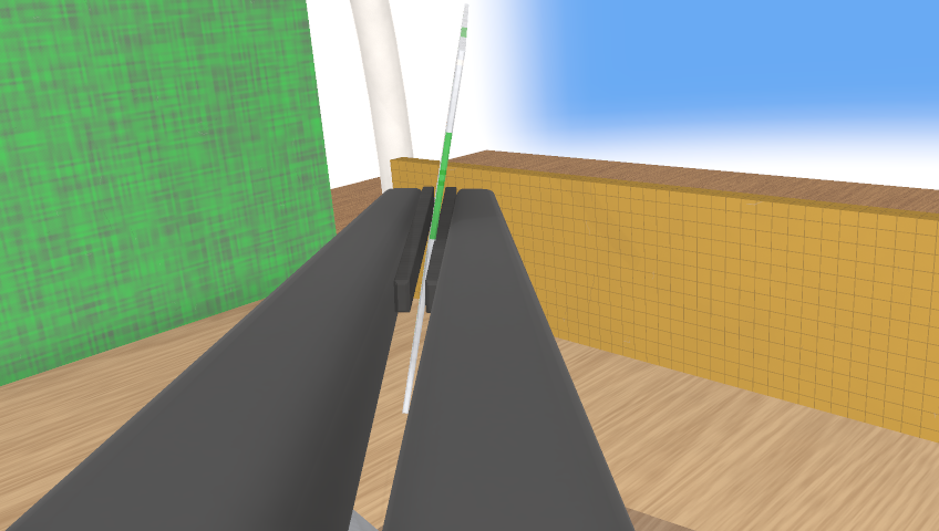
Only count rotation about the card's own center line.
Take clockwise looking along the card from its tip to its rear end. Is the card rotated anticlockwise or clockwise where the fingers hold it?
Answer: Anticlockwise
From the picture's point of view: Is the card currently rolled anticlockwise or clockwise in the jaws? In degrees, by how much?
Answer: Clockwise, 9°
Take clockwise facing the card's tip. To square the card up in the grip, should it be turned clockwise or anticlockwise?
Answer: Clockwise
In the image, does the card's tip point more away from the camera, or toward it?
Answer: Away
